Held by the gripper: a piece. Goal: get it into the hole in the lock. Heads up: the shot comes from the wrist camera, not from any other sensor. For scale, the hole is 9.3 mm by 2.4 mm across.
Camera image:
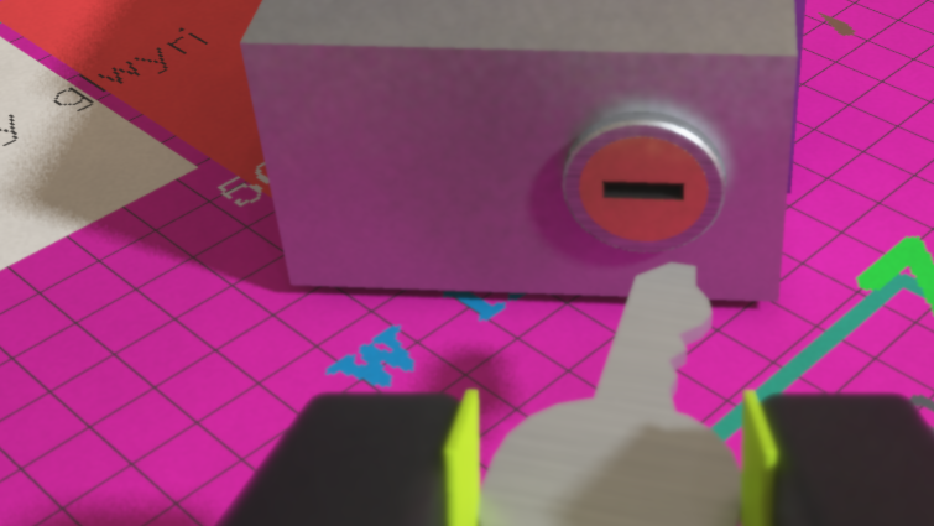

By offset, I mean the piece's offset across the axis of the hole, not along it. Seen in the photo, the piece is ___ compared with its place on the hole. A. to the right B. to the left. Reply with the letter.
A
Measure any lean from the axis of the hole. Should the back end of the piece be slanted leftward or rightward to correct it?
It should be slanted rightward.
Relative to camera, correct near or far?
Far
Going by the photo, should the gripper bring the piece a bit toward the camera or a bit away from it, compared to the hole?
A bit away from the camera, 1.8 mm.
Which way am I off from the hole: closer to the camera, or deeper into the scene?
Closer to the camera.
